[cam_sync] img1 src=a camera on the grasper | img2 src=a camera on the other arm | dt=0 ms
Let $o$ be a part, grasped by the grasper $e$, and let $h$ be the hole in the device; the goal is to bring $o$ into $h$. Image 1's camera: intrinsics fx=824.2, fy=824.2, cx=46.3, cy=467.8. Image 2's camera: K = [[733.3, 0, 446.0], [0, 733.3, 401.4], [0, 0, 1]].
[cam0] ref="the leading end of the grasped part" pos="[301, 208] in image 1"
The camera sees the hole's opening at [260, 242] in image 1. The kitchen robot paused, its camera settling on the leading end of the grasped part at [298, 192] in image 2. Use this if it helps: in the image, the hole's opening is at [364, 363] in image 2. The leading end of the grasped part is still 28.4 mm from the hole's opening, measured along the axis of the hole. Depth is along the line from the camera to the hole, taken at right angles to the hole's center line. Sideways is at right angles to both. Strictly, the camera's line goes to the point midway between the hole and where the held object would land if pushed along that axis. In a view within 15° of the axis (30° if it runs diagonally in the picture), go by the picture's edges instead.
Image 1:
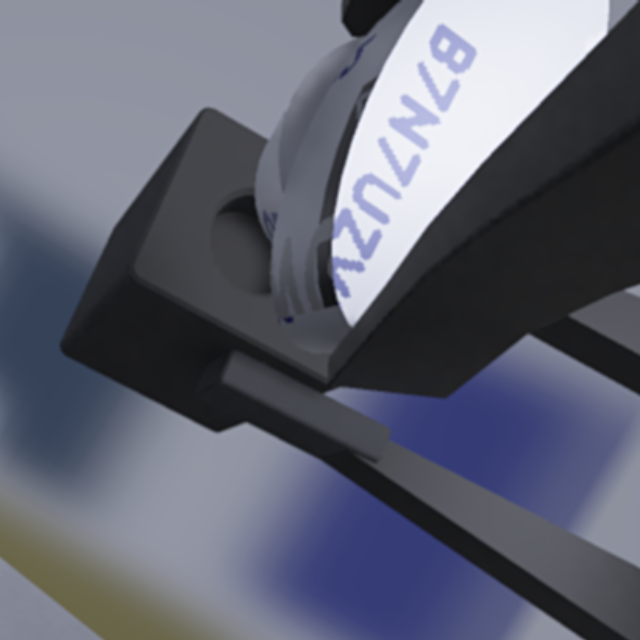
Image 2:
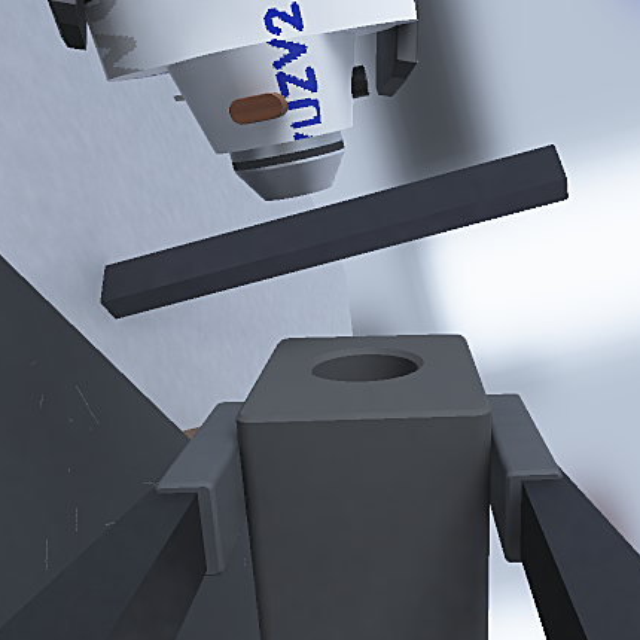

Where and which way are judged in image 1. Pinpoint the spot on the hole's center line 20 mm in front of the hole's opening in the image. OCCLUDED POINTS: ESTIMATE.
[321, 192]
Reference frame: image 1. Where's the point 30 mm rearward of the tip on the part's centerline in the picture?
[443, 140]
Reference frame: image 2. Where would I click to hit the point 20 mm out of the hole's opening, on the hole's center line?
[359, 246]
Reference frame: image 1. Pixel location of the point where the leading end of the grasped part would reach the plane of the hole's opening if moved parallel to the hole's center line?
[217, 276]
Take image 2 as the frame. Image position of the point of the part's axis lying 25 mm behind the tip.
[256, 26]
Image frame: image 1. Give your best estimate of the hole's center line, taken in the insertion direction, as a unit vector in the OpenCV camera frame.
[-0.22, 0.12, 0.97]
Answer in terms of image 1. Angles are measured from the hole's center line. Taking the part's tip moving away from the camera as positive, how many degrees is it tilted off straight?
8°
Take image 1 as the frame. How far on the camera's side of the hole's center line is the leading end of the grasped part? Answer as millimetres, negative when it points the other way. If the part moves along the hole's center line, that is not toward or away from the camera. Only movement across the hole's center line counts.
10.9
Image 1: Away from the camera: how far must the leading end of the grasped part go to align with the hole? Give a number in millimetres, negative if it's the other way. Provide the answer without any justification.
10.9
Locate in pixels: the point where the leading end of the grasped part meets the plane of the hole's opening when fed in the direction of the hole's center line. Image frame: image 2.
[310, 357]
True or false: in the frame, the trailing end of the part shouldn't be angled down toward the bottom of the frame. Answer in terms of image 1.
True
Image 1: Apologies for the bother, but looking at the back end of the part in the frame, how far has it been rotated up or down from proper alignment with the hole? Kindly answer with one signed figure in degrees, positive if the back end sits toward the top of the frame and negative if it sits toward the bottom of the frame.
-7°
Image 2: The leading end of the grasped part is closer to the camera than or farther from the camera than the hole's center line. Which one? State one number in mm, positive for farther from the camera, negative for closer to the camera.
5.6
